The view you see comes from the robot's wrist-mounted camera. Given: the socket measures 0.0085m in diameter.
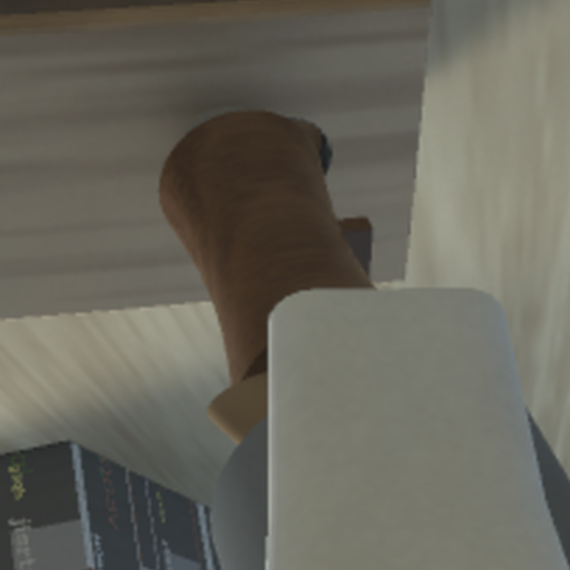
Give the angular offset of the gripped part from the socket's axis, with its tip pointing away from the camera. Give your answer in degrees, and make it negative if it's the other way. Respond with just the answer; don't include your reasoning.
1
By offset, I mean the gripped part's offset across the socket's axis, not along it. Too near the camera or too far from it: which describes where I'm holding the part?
Too near the camera.
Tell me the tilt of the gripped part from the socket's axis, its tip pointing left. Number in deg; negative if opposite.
1
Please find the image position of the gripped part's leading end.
[224, 145]
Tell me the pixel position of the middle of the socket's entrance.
[282, 161]
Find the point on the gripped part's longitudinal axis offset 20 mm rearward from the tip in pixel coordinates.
[282, 277]
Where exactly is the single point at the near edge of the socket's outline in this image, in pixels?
[268, 123]
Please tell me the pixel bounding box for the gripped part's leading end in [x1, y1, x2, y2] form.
[179, 104, 269, 185]
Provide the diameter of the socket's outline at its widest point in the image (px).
97 px
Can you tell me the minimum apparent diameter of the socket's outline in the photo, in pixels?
79 px
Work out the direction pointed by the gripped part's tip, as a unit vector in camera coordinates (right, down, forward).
[-0.23, -0.34, 0.91]
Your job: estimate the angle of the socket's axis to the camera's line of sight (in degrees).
35°
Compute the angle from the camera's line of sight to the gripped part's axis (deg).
32°
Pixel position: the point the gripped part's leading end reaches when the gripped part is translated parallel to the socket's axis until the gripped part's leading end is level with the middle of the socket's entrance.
[221, 137]
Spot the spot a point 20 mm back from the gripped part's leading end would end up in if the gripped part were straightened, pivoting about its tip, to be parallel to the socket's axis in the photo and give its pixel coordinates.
[277, 284]
